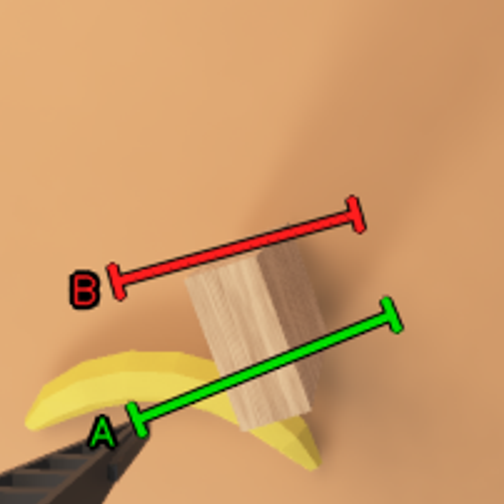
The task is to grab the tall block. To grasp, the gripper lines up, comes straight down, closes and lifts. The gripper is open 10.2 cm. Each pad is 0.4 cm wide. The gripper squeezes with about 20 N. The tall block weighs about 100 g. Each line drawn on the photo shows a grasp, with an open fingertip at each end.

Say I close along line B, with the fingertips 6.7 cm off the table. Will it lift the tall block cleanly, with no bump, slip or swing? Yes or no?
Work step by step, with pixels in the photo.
Open fingertips: (116, 281) and (356, 214)
Way in: clear.
The fingers overlap it by 3.3 cm from their tips.
Width at the pads: 2.6 cm
Once gripped, the pads press on it about 5° from head-on.
Weight: about 100 g
Center of mass: (268, 312), 3.1 cm horizontally from the middle of where it's gripped
The pads can hold that.
Answer: Yes
